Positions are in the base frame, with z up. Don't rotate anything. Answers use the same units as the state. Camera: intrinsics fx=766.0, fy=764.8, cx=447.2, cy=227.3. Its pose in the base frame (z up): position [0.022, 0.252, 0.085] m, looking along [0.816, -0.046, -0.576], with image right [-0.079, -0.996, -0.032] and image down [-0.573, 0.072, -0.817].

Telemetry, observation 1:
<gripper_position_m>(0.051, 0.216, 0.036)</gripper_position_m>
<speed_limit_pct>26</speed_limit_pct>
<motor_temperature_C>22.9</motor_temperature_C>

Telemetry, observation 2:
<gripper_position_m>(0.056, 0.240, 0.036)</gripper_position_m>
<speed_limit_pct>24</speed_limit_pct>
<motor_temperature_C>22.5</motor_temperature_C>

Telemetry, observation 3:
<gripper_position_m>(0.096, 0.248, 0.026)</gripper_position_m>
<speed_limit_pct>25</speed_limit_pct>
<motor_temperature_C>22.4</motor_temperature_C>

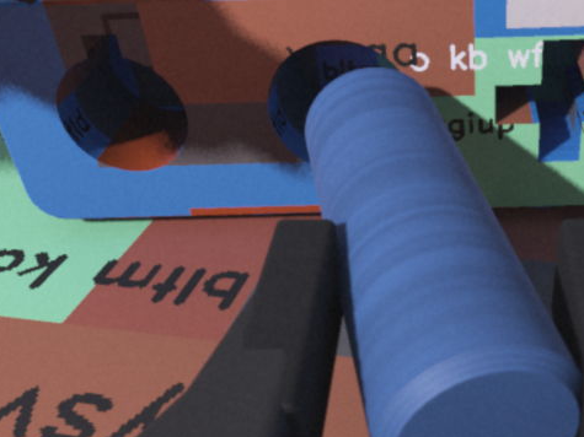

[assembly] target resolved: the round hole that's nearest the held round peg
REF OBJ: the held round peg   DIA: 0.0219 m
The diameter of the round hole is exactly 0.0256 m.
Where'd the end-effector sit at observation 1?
(0.051, 0.216, 0.036)
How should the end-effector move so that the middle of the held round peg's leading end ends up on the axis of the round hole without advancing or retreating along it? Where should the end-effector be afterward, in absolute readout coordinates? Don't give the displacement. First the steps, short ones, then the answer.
Now at (0.096, 0.248, 0.026)
Move by (0.000, 0.006, -0.001)
x: 0.096 + 0.000 = 0.096
y: 0.248 + 0.006 = 0.254
z: 0.026 - 0.001 = 0.025
Final answer: (0.096, 0.254, 0.025)
